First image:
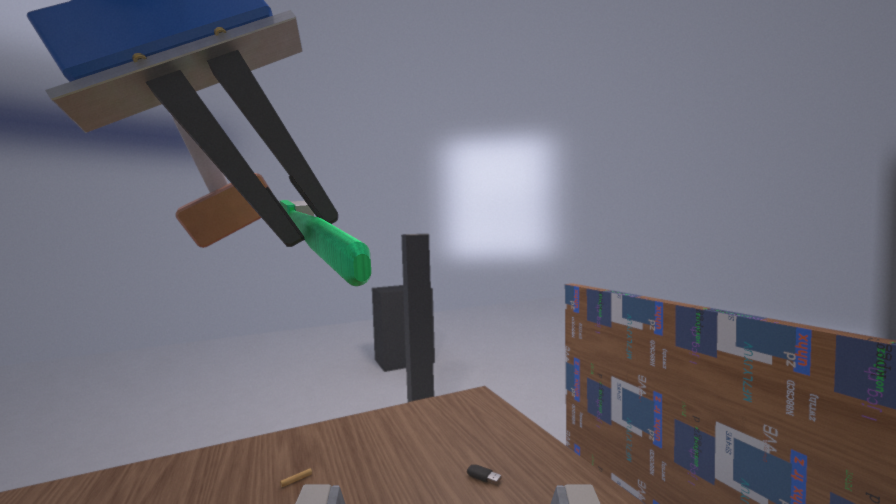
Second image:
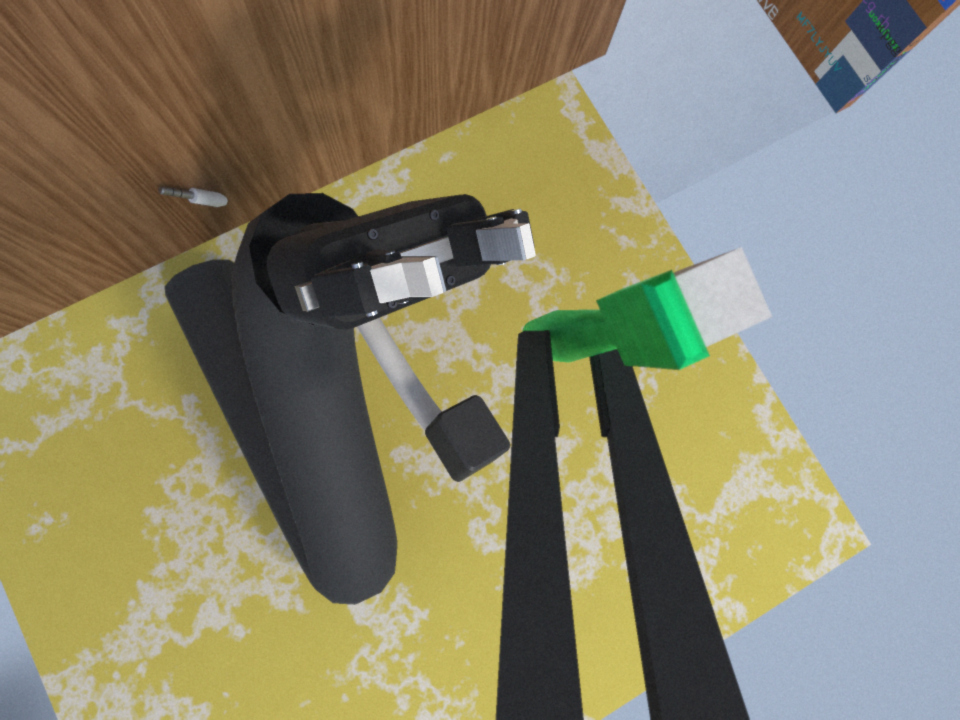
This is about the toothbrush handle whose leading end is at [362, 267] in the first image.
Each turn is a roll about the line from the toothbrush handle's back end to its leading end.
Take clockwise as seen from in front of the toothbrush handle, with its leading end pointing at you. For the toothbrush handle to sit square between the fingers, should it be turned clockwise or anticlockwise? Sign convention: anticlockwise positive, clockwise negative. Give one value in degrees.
24
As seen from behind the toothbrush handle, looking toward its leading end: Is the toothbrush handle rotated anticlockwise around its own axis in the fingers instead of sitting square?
yes
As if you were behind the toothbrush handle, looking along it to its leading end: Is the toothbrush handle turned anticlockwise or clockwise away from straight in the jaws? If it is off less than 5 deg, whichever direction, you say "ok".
anticlockwise
